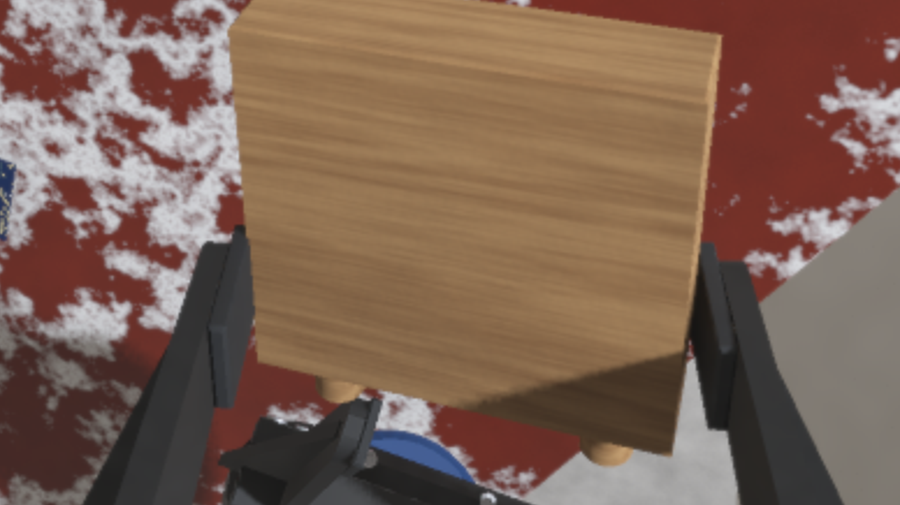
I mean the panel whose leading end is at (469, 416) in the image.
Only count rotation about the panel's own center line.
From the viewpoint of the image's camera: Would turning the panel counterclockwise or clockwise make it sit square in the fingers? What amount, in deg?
14° counterclockwise
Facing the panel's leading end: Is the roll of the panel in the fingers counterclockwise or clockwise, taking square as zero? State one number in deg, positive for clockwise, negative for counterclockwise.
-14
